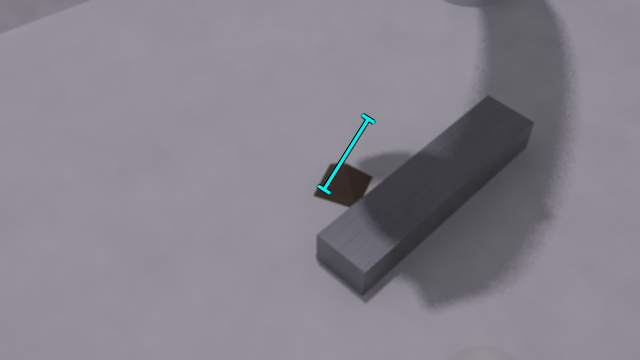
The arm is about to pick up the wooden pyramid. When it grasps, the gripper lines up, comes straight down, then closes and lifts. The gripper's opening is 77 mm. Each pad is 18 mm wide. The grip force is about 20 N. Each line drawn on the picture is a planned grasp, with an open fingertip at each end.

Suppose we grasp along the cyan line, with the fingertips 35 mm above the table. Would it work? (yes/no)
no
